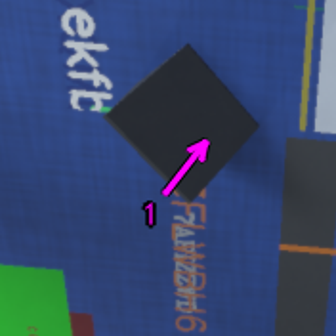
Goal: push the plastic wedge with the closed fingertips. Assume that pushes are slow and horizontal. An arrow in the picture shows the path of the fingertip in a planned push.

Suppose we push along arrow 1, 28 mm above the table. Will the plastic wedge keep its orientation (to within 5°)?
No.
